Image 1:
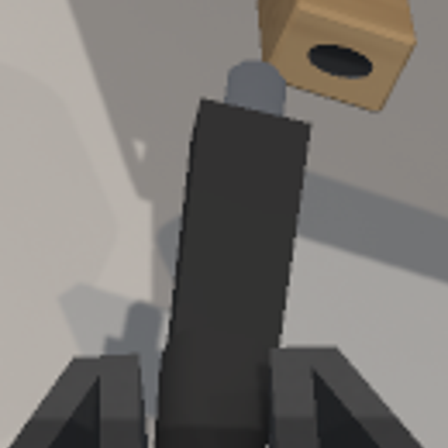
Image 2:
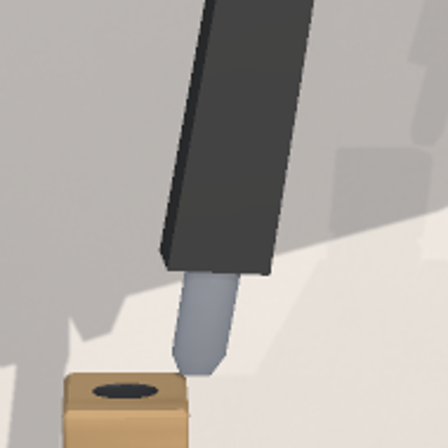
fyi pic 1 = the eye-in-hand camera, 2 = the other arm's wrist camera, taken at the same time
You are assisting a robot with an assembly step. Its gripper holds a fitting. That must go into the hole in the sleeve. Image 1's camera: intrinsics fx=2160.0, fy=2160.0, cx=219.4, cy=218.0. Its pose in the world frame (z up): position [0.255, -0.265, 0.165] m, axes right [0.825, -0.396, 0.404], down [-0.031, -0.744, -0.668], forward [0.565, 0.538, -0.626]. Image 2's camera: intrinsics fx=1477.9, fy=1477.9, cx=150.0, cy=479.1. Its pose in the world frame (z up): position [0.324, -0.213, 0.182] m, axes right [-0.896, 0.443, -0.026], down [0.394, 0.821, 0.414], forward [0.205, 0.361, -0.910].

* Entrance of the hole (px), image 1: (340, 61)
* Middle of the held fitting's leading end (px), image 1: (259, 67)
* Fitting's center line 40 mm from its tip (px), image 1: (212, 426)
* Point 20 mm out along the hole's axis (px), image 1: (366, 239)
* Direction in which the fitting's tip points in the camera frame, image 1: [0.08, -0.53, 0.85]
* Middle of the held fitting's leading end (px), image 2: (195, 373)
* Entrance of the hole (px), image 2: (125, 390)
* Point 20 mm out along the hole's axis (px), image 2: (122, 116)
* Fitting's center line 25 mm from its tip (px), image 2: (254, 31)
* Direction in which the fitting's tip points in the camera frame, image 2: [-0.13, 0.83, 0.54]
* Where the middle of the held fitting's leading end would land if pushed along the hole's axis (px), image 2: (195, 376)
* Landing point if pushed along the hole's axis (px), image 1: (259, 64)
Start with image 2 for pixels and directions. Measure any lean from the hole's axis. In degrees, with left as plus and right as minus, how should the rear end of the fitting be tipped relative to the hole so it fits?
+7.6°
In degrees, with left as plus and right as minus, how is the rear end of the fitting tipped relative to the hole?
-7.6°
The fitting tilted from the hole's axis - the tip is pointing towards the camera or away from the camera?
Away
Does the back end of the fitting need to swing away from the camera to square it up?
Yes
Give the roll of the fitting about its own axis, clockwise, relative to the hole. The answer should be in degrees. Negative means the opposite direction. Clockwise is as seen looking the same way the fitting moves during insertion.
-8.7
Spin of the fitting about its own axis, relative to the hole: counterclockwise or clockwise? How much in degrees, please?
Counterclockwise, 8.7°
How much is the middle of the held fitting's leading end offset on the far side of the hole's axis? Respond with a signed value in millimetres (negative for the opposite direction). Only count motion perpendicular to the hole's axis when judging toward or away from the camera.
2
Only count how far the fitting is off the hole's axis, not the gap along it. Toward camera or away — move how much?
2 mm toward the camera.
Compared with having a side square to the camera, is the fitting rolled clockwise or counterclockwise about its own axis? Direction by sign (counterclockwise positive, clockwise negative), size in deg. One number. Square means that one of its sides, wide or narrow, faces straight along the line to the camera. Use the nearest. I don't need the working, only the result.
15.9
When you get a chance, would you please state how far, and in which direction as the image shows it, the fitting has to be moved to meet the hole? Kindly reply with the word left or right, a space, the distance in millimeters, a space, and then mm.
left 5 mm
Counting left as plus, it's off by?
-5 mm
